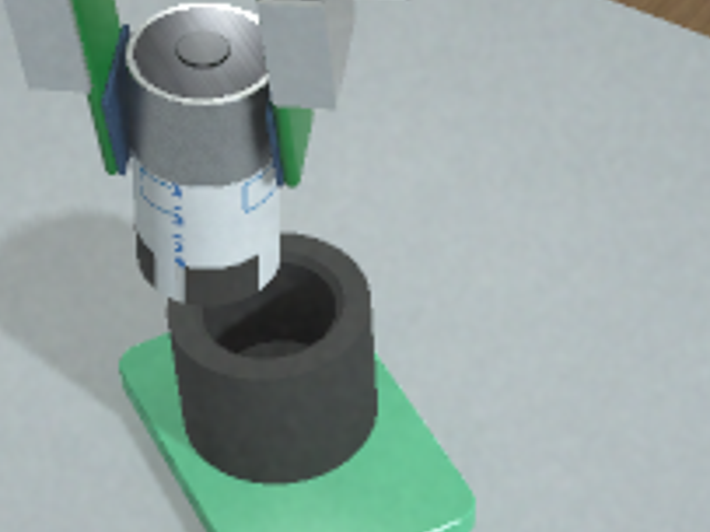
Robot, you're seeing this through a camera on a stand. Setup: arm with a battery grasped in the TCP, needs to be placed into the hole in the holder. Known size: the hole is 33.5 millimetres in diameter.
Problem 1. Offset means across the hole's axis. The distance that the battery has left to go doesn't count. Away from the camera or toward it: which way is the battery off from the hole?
toward

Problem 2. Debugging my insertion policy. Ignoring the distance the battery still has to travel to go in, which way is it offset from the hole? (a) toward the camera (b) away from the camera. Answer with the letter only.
a

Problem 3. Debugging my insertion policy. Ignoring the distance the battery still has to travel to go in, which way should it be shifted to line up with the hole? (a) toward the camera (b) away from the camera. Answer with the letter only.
b

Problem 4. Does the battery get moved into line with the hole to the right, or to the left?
right

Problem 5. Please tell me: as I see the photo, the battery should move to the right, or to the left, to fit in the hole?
To the right

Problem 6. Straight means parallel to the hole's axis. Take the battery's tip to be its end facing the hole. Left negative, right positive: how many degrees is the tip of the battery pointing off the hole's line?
-4°

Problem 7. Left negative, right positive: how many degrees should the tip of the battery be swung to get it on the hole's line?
4°

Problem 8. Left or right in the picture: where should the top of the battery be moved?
Left
